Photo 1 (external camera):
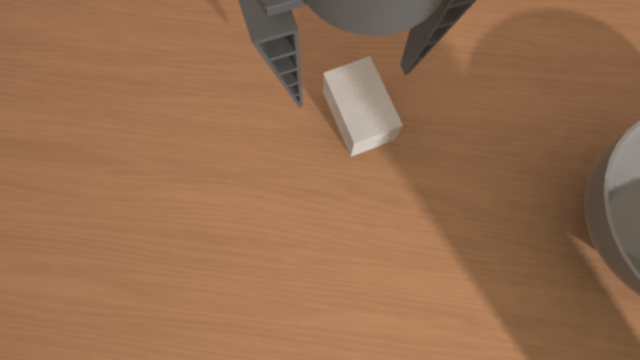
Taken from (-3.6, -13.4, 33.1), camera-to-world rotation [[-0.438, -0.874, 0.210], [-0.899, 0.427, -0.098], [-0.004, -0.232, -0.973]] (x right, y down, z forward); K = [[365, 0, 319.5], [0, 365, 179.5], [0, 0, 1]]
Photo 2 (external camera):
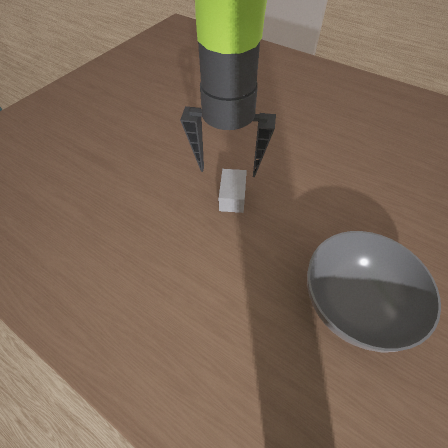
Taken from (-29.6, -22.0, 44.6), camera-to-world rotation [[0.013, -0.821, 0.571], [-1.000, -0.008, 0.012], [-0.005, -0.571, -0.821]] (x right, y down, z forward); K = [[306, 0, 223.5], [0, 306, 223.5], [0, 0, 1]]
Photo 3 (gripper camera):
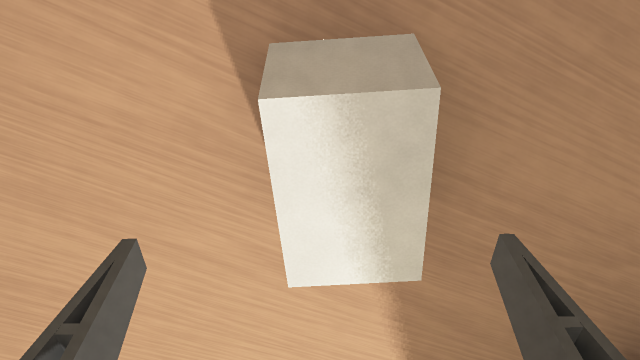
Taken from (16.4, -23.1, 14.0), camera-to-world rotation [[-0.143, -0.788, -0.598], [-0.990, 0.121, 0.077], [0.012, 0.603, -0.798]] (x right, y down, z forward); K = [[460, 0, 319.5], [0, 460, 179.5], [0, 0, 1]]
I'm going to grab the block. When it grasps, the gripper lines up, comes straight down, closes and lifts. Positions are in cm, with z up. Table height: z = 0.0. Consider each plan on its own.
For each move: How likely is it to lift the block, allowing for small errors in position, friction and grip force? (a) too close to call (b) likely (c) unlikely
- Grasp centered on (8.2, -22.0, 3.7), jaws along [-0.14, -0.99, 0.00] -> a
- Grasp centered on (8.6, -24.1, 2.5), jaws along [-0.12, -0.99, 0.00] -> b
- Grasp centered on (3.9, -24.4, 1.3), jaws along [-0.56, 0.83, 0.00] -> c
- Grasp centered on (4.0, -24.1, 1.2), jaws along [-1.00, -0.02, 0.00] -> c
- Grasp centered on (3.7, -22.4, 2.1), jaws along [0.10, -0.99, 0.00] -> c
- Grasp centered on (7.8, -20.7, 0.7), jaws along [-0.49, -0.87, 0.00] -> c
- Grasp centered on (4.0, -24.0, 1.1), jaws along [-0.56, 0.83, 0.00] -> c
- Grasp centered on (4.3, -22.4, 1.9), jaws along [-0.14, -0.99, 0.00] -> b
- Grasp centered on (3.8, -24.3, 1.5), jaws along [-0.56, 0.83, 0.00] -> c
